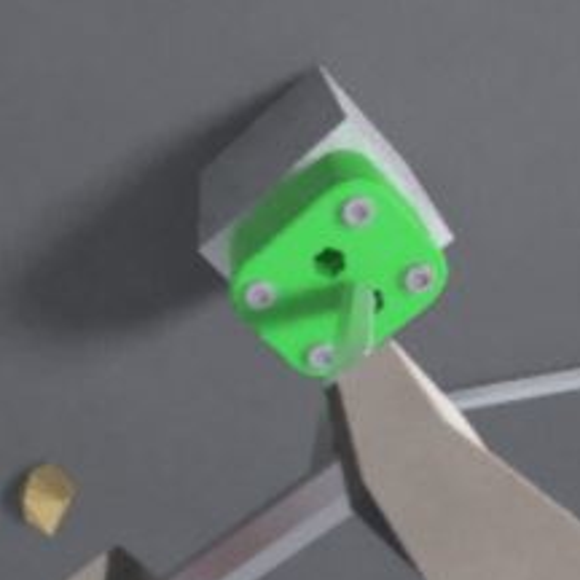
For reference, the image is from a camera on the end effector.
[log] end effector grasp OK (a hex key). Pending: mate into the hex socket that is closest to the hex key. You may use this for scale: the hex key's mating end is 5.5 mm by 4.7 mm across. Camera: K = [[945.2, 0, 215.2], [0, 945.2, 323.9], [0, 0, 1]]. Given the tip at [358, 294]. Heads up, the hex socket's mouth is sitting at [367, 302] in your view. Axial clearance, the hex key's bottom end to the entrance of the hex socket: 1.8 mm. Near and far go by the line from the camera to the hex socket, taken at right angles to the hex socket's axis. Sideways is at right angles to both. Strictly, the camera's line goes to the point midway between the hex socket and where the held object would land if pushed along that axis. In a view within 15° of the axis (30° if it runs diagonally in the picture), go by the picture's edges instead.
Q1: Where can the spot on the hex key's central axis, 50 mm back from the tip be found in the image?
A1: [346, 399]

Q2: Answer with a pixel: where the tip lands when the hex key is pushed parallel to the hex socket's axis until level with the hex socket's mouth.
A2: [357, 289]

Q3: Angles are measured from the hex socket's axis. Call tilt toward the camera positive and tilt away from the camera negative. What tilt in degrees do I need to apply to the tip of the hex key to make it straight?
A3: +13°

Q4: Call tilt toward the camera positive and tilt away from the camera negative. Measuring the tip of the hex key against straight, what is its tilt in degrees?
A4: -13°

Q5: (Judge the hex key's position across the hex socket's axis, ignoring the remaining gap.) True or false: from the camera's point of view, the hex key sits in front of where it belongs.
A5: True

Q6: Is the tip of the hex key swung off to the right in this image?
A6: Yes.

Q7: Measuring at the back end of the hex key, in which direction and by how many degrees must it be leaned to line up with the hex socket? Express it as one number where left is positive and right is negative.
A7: -6°

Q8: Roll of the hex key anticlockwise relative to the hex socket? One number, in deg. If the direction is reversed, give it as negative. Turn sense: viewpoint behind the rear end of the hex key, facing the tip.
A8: -1
